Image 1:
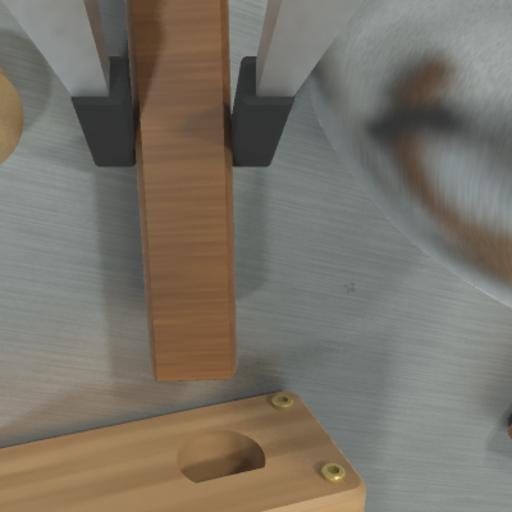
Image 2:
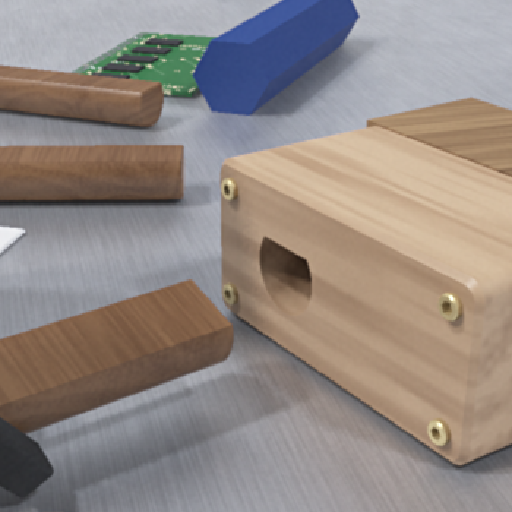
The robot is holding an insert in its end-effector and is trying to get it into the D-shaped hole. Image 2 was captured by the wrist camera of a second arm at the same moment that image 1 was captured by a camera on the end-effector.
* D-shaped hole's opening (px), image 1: (220, 458)
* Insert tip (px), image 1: (193, 367)
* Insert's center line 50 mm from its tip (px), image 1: (181, 106)
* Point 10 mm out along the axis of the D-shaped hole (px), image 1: (221, 415)
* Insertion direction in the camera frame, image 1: [0.00, 0.92, 0.39]
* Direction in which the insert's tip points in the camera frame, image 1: [0.04, 0.92, 0.39]
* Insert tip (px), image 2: (209, 319)
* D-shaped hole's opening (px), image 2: (284, 272)
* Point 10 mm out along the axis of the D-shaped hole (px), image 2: (240, 284)
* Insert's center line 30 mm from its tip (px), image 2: (59, 370)
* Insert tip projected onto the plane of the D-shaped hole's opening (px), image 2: (299, 292)
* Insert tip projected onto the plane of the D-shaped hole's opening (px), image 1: (193, 455)

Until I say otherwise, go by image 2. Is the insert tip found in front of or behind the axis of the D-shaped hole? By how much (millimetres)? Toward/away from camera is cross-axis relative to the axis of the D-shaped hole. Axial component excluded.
In front, 2.9 mm

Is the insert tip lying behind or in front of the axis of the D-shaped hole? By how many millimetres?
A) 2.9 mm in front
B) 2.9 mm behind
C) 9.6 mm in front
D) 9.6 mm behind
A

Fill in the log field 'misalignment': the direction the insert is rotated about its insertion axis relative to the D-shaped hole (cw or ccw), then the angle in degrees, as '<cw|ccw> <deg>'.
cw 18

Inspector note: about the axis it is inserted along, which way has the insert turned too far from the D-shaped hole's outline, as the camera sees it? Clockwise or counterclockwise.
clockwise

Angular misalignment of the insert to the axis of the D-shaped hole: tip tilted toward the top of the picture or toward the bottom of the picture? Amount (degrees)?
Up, 2°

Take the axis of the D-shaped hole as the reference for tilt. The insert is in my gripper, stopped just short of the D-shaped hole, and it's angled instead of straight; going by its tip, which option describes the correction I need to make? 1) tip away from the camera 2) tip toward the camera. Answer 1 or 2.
2

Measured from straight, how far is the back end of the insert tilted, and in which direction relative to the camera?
2°, toward the camera

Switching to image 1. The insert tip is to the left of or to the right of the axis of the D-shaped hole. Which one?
Left

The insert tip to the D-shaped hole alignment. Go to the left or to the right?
Right
